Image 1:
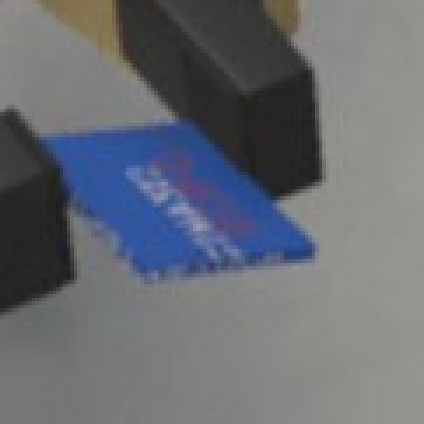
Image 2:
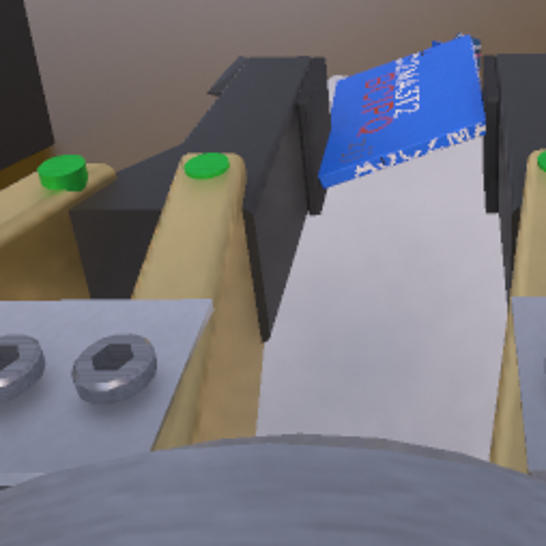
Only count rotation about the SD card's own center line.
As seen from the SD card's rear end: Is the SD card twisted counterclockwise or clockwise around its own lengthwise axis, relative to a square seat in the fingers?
Counterclockwise
